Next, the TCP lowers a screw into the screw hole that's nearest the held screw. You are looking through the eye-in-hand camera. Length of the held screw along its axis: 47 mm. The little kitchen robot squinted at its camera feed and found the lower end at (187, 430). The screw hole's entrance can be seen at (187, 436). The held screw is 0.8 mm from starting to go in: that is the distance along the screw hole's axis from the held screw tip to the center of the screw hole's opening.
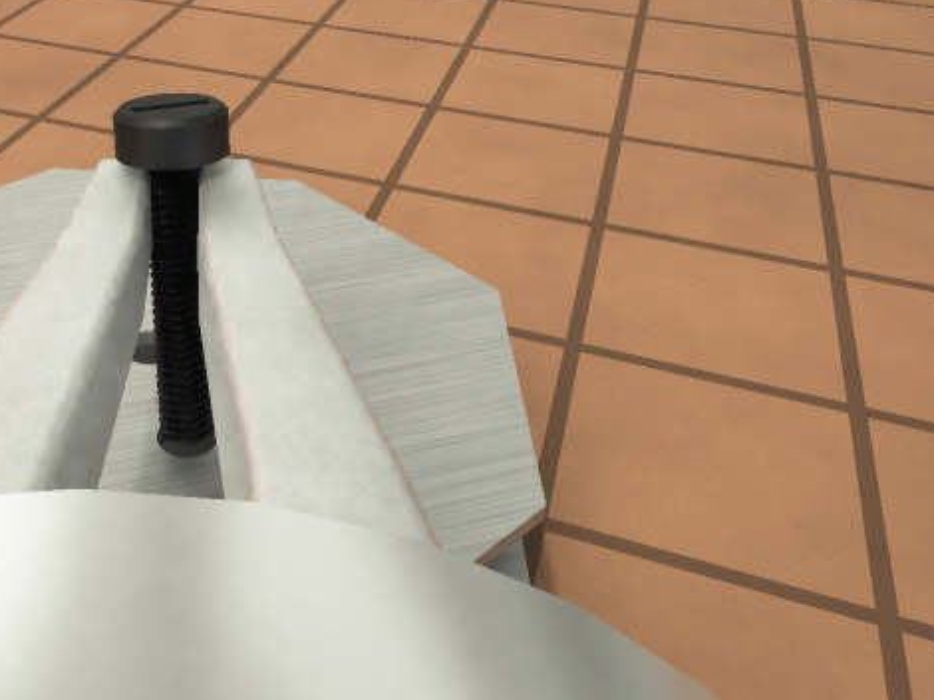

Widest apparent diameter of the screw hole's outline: 61 px
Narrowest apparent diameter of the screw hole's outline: 41 px
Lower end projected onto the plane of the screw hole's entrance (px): (187, 435)
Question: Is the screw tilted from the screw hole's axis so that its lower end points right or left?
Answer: Right
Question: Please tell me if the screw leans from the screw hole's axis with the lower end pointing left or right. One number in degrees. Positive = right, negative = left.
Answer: 2
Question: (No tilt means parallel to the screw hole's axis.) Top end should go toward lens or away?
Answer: toward
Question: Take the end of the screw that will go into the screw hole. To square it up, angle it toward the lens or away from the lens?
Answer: Away from the lens
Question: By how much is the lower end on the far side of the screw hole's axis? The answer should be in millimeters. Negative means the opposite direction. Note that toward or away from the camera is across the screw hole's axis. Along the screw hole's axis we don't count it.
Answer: 0.2
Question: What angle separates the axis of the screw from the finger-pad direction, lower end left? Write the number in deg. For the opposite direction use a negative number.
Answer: -2
